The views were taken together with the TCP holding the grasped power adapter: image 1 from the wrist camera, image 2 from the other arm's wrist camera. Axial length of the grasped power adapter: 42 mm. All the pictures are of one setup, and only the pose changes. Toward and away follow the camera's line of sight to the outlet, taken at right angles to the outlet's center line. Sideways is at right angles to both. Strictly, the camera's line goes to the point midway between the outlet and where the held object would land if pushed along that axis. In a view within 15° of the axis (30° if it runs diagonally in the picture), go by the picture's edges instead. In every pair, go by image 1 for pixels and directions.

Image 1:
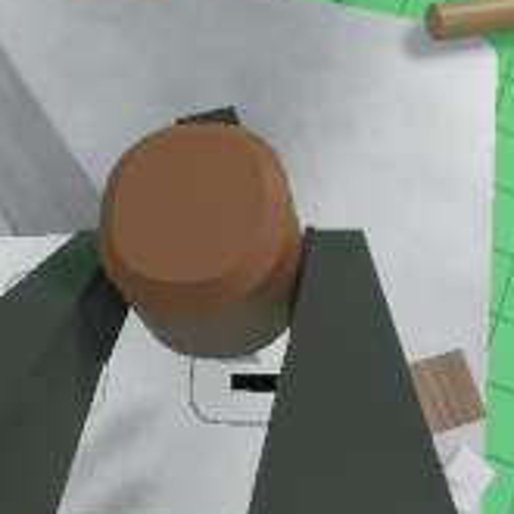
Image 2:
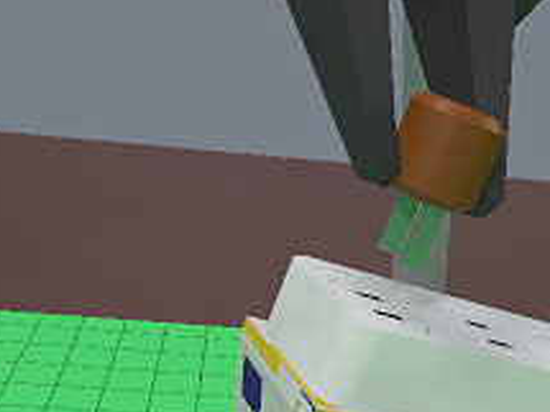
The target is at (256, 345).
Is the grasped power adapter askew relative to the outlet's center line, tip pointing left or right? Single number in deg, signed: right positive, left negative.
0
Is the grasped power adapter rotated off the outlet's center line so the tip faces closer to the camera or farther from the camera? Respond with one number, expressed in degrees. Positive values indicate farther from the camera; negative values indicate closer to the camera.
0
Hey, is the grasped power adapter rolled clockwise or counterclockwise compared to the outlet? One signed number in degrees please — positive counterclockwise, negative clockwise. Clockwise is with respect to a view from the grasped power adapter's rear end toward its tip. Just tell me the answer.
0
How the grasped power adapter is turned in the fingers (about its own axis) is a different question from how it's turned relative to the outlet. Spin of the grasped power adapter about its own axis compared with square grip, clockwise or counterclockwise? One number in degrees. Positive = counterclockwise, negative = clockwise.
0
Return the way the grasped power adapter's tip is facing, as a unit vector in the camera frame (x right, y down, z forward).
[0.00, 0.40, 0.92]

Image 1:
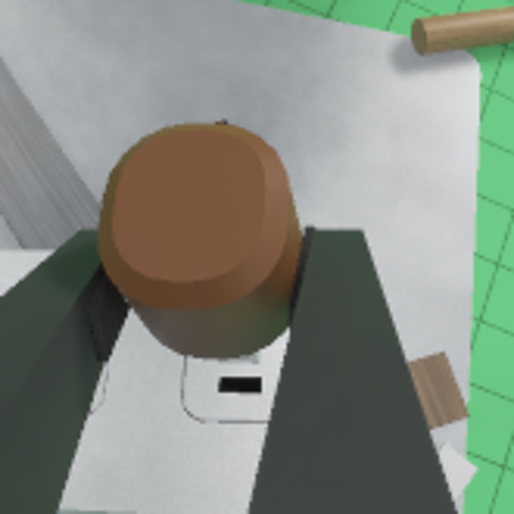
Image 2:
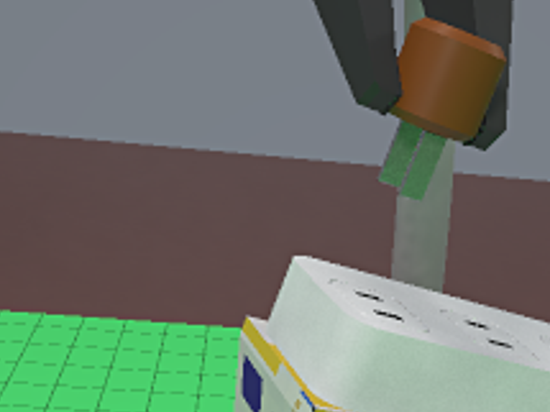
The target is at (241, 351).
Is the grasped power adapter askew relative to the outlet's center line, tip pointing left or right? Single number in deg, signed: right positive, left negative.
0
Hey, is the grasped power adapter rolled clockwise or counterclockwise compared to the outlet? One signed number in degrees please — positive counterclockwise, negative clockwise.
0
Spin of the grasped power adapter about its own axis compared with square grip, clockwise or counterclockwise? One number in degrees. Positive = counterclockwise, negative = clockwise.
0
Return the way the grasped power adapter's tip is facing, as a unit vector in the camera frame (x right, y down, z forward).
[-0.01, 0.40, 0.92]

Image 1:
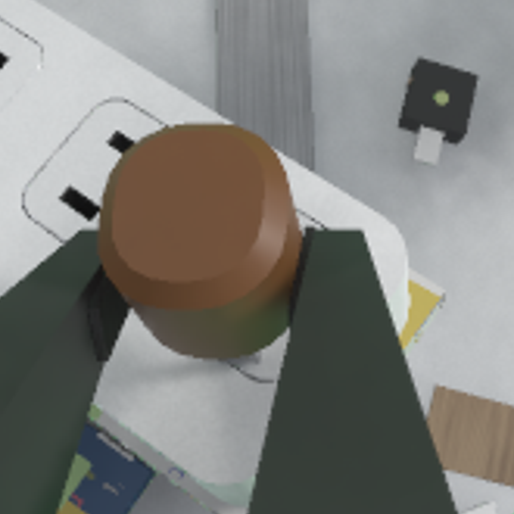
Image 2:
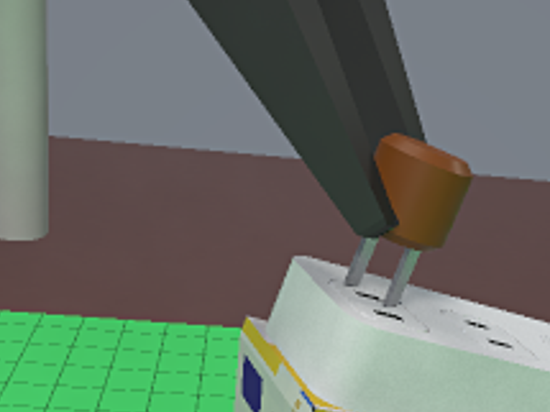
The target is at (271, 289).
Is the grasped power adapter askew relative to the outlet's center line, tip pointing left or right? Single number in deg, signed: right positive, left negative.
0
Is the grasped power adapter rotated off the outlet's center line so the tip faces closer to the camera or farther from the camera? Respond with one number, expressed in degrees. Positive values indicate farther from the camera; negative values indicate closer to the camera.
0
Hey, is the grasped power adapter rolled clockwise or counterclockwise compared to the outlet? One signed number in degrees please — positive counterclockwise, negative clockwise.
34
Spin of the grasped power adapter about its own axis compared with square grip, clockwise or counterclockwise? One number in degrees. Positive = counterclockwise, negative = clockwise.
0
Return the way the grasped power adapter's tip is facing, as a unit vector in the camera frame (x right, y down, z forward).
[0.00, 0.40, 0.92]

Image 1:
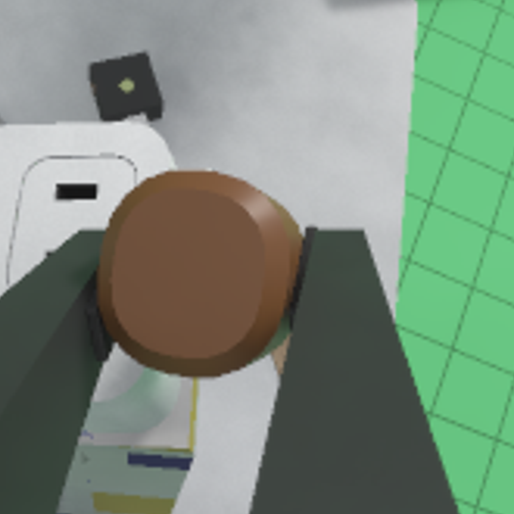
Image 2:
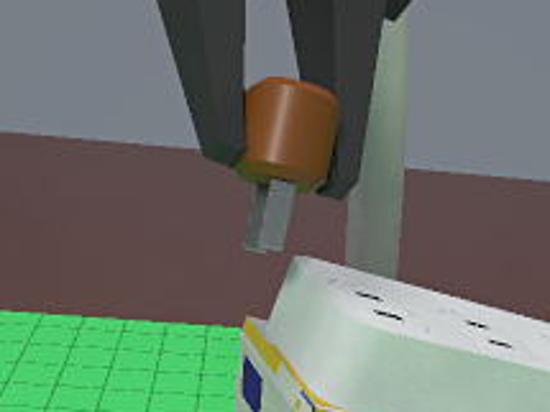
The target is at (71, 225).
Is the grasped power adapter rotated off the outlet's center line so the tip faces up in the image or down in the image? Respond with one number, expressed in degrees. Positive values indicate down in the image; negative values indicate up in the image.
-21
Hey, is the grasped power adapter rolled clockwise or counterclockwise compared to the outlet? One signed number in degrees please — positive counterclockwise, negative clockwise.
-8
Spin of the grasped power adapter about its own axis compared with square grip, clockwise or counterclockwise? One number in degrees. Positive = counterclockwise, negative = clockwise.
-8
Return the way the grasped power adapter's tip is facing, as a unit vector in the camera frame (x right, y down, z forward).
[-0.01, 0.04, 1.00]
